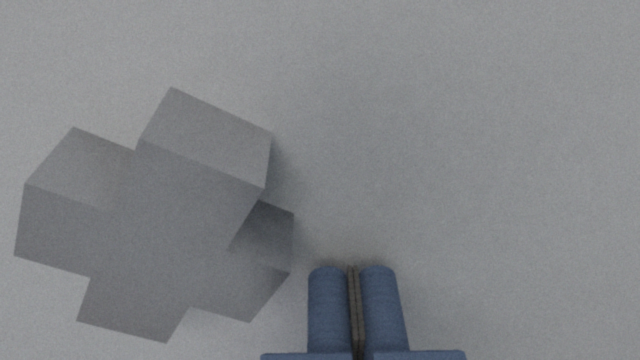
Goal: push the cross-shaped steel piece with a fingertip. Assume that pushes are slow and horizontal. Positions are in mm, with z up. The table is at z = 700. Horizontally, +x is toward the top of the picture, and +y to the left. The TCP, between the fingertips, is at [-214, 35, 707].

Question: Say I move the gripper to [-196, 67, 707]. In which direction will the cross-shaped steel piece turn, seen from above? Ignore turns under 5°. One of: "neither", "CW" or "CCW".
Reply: neither
